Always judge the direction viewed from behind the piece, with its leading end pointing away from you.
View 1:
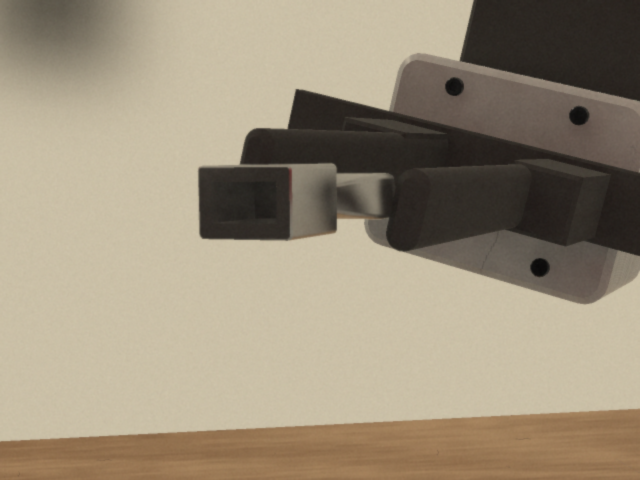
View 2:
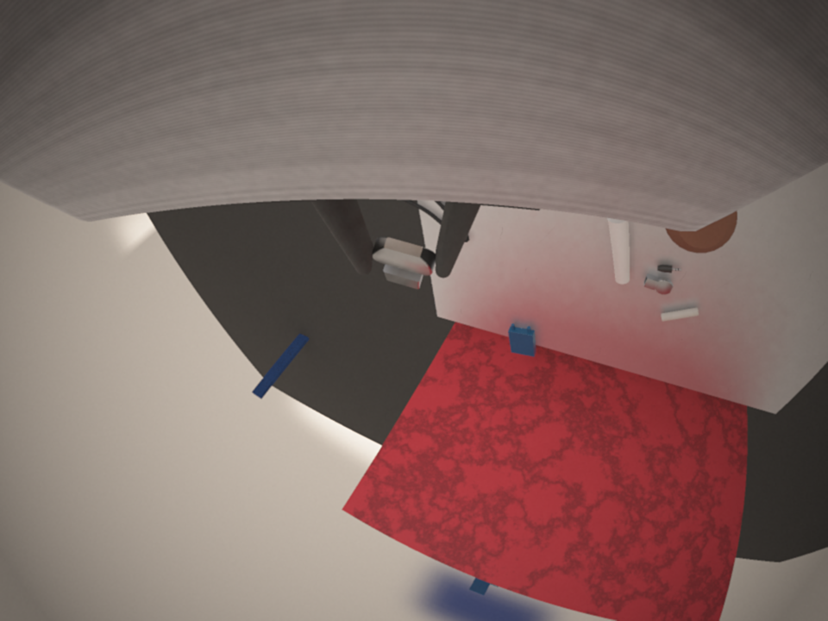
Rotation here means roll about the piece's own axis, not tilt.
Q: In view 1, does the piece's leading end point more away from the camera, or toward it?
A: toward

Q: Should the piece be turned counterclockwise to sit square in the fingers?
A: yes

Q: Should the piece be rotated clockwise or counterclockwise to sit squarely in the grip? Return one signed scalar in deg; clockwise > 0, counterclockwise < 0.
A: -14.4
